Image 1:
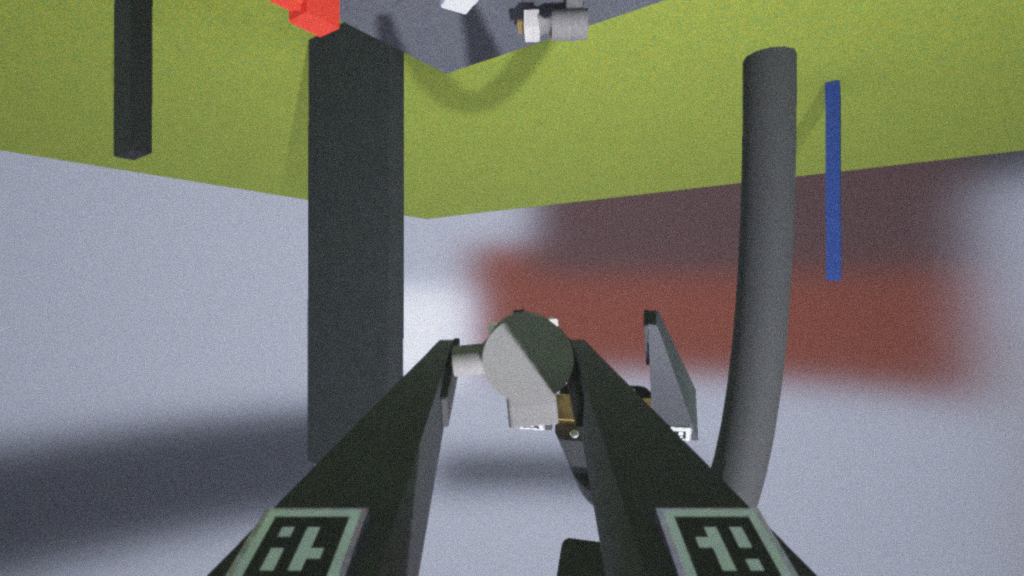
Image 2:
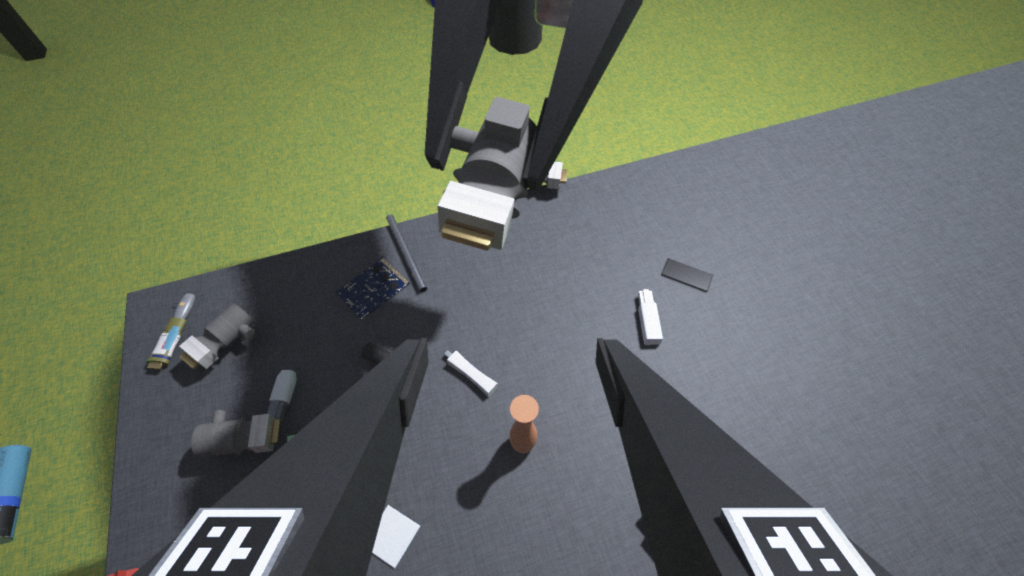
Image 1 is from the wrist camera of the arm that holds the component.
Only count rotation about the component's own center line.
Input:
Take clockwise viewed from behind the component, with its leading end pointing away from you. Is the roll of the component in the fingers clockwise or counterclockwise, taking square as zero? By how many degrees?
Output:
counterclockwise, 5°

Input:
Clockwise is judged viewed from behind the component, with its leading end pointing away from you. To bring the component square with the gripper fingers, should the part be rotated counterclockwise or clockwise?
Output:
clockwise
